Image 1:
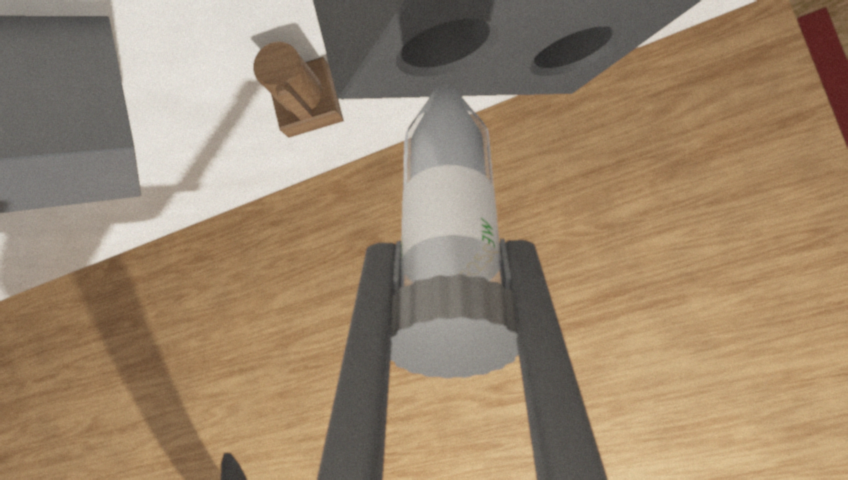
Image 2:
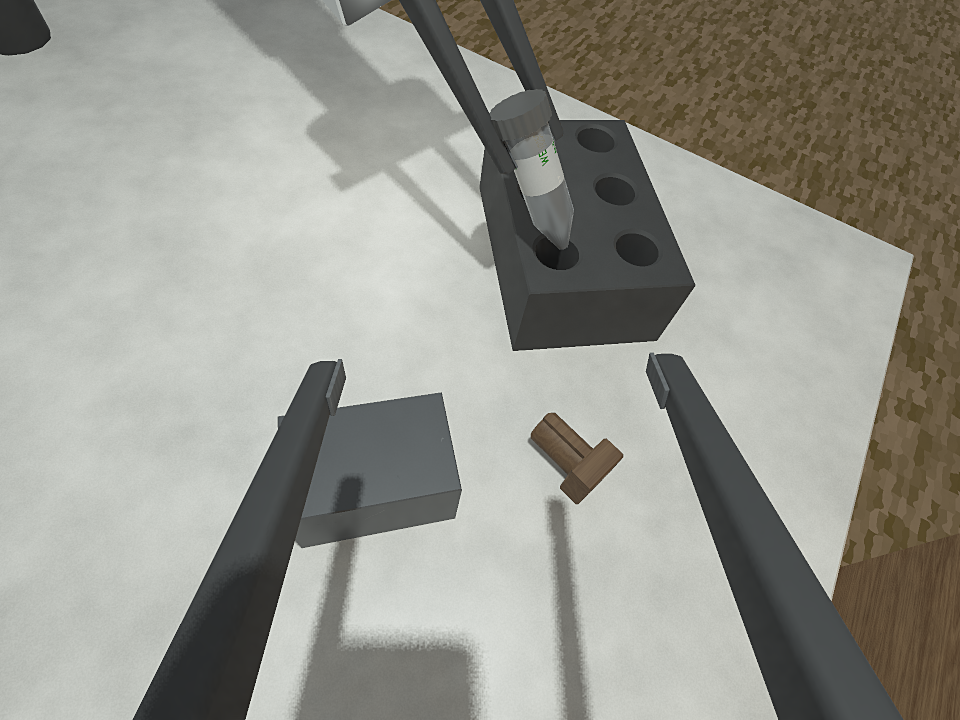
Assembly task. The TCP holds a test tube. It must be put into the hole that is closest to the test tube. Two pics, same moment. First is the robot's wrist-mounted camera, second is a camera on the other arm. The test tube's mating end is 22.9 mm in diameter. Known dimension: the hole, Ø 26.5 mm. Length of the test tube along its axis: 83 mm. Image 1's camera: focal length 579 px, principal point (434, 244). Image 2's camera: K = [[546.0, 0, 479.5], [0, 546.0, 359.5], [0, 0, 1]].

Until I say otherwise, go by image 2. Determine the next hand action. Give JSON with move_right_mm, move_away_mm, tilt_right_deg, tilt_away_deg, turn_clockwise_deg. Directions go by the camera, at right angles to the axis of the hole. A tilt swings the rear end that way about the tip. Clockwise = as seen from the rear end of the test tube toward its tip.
{"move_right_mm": -2.2, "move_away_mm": 5.4, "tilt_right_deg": 30, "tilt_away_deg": -5, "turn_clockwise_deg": 0}
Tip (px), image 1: (445, 90)
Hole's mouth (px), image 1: (447, 49)
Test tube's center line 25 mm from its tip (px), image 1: (447, 151)
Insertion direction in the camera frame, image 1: [-0.26, -0.95, 0.15]
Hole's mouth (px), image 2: (557, 250)
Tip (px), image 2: (563, 246)
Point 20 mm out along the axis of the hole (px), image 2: (566, 225)
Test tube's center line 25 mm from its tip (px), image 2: (551, 209)
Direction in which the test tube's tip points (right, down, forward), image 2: [0.36, 0.66, 0.65]
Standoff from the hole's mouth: 9.7 mm
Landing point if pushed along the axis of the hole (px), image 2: (559, 258)
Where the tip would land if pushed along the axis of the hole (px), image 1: (436, 60)
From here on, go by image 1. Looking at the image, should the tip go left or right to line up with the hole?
Right
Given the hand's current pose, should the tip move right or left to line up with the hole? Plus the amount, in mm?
3.9 mm right
